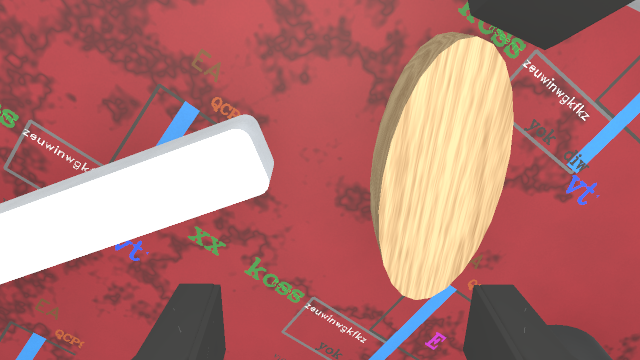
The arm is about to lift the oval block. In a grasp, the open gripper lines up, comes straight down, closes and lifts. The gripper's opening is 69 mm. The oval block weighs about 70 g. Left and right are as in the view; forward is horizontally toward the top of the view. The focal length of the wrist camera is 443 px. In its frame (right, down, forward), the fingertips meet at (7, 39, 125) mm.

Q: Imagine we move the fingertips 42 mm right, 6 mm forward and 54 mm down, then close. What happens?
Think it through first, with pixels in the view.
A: Open fingertips: (355, 213) and (529, 214)
Their height above the table: 32 mm
Way in: clear.
Between the pads: nothing. They close 3 mm short of it.
Answer: The fingers miss it, and close on air.

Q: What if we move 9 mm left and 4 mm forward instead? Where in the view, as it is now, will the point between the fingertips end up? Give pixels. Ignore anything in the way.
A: (313, 307)

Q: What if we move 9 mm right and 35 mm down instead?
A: (363, 253)

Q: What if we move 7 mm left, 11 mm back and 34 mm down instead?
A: (320, 280)
